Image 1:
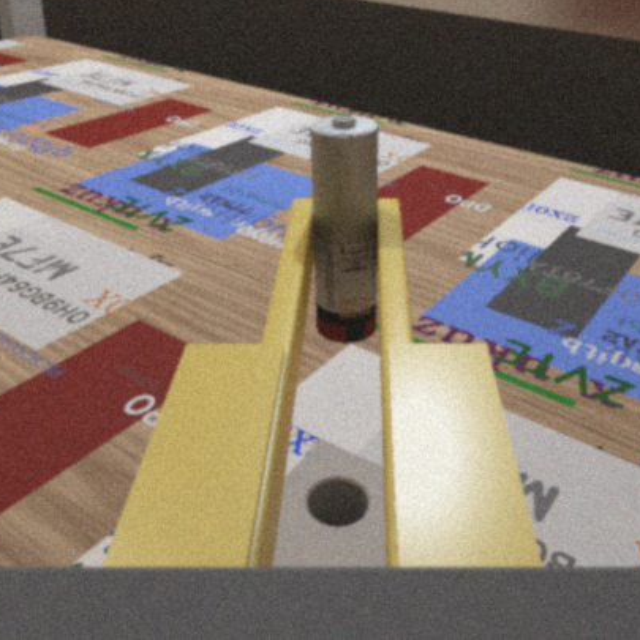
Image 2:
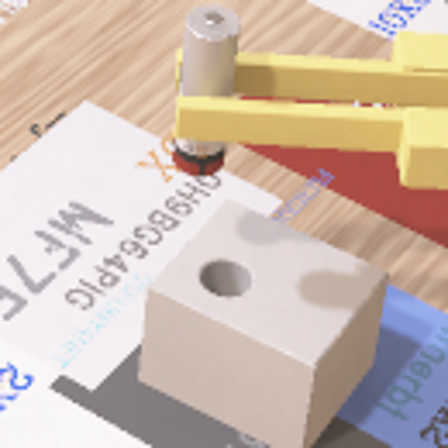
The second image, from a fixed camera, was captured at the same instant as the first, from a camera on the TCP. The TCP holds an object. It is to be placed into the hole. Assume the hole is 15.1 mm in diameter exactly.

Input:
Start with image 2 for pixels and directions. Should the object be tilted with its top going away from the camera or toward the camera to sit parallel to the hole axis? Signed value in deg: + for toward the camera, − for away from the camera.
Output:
-2
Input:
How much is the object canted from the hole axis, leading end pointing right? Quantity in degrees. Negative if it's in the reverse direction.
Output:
0
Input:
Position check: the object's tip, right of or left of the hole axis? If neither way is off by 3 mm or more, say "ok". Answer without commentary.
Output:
left
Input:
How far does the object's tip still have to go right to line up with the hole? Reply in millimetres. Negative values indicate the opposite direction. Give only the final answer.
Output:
11.8
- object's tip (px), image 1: [346, 327]
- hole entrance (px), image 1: [338, 500]
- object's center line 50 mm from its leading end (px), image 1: [344, 124]
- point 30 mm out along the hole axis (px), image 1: [341, 403]
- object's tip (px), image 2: [198, 160]
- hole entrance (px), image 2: [226, 277]
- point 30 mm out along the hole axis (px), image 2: [236, 199]
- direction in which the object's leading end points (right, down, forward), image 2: [-0.07, 0.79, 0.61]
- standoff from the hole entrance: 42.9 mm
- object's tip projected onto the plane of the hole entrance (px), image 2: [185, 273]
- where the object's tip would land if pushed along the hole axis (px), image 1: [341, 466]
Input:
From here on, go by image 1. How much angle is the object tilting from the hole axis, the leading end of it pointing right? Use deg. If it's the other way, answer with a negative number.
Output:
2
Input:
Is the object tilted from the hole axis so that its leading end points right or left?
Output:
right
